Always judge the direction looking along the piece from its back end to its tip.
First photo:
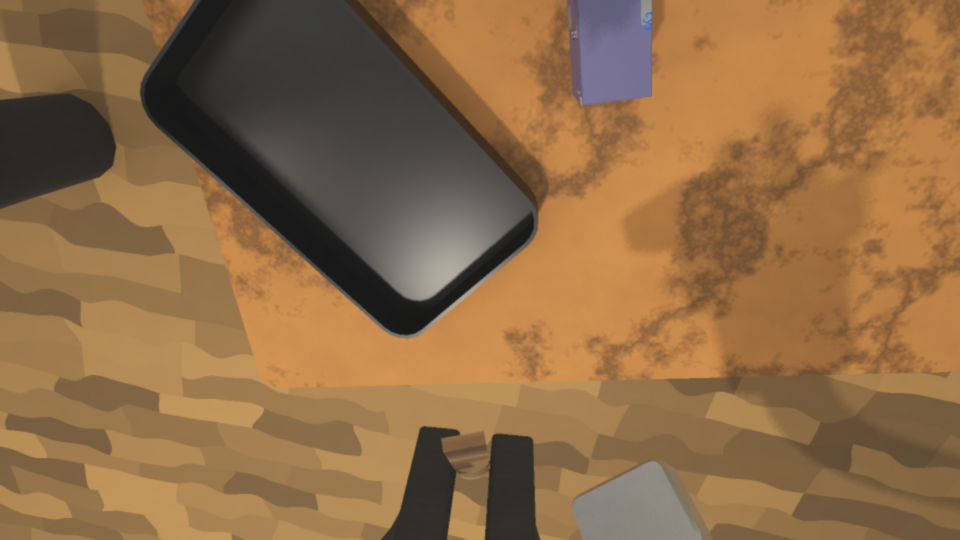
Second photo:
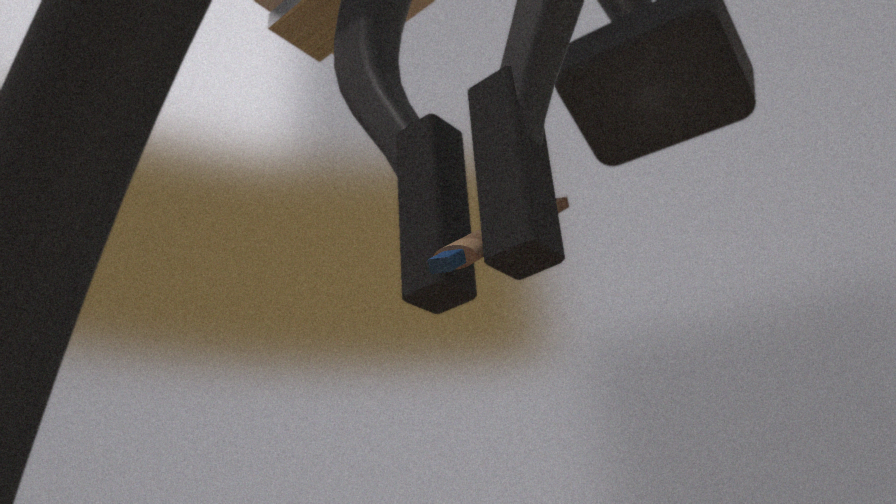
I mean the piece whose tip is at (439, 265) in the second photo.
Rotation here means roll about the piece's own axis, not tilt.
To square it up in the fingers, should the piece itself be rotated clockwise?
yes
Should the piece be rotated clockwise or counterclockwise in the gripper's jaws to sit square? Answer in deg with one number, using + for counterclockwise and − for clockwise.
-15
